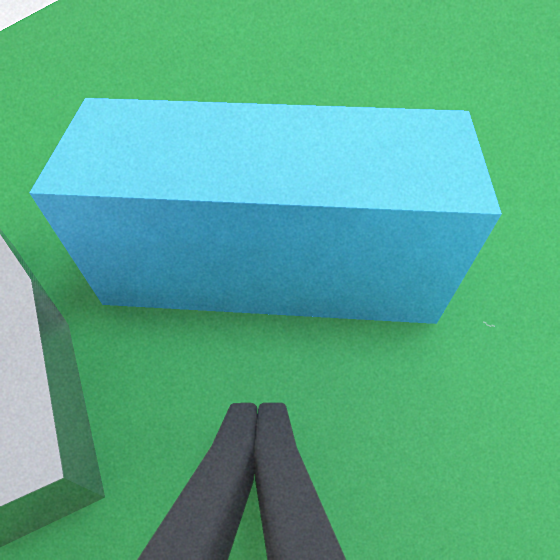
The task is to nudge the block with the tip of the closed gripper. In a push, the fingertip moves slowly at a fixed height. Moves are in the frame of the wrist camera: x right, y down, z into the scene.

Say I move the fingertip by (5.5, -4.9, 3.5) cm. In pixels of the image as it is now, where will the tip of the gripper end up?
(428, 240)

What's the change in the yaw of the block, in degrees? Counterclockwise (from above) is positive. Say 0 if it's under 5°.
24
